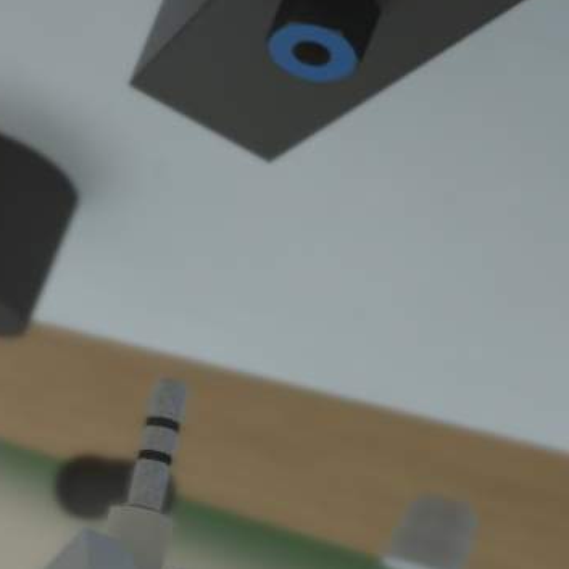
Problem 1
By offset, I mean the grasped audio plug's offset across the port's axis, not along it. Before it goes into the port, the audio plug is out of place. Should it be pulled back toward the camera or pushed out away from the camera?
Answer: Pushed out
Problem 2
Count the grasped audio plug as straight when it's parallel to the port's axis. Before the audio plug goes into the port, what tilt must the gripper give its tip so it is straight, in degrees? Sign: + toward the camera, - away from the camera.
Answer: +3.6°
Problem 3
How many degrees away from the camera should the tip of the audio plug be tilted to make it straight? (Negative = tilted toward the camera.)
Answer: -3.6°
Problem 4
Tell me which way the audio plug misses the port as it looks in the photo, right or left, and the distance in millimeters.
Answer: Left, 0.6 millimeters
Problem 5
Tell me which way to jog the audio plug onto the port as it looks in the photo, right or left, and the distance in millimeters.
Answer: Right, 0.6 millimeters
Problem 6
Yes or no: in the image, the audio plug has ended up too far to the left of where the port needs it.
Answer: Yes
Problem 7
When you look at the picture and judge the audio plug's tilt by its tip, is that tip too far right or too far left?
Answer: The tip is too far left.
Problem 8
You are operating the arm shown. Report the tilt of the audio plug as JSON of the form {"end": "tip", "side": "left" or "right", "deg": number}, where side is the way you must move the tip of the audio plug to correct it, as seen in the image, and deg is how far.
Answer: {"end": "tip", "side": "right", "deg": 8.4}
